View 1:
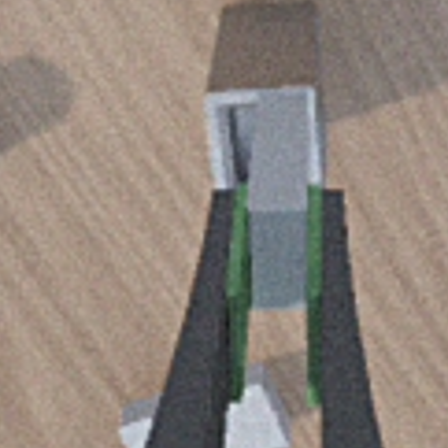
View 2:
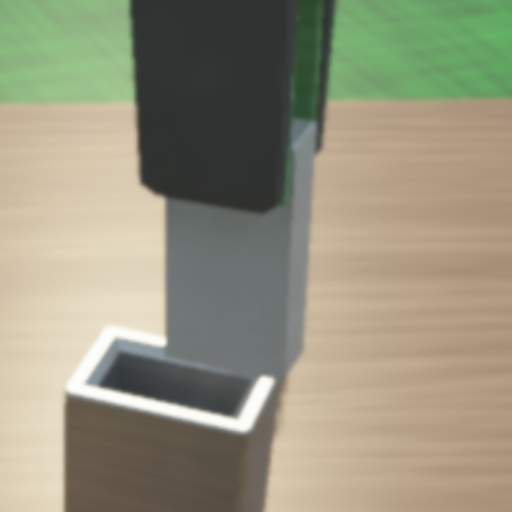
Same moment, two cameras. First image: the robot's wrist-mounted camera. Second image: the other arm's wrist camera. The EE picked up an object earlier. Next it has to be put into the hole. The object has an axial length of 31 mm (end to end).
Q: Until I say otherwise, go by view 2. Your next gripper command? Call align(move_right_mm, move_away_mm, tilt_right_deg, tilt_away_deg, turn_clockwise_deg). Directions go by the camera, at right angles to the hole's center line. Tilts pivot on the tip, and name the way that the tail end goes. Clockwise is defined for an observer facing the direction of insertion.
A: align(-7.5, 5.8, 3, -1, -4)
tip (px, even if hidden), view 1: (284,135)
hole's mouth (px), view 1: (266,164)
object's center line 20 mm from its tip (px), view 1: (280,212)
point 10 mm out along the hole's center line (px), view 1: (263,196)
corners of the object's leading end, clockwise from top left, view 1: (260,90), (306,90), (307,178), (262,178)
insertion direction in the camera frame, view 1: [0.00, -0.38, 0.92]
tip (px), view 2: (234,356)
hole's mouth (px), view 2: (174,376)
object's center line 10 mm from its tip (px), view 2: (236,286)
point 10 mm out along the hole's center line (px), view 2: (178,311)
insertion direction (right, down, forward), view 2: [-0.04, 0.75, 0.66]
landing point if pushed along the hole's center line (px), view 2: (229,405)
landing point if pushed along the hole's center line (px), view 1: (285,112)
